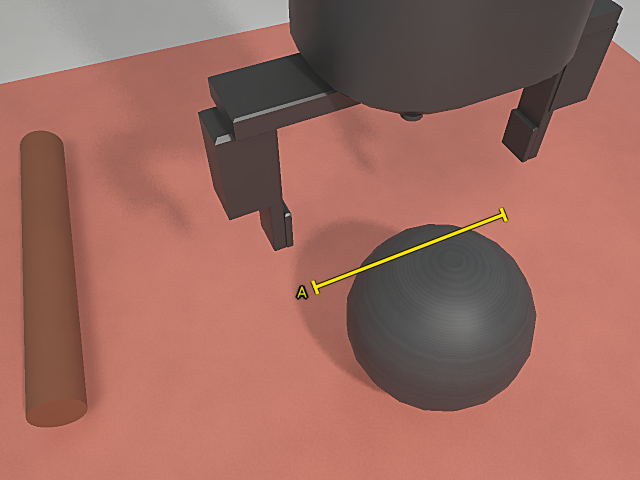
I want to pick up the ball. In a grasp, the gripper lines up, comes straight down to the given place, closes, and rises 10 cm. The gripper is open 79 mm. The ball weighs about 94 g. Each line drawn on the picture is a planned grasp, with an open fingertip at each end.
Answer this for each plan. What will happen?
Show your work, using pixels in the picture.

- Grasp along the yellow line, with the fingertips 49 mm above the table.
Open fingertips: [315, 287] and [503, 214]
Way in: clear.
The fingers overlap it by 14 mm from their tips.
They meet a corner or a slope.
That's too steep for friction to hold.
Answer: It slips out of the fingers as they lift.
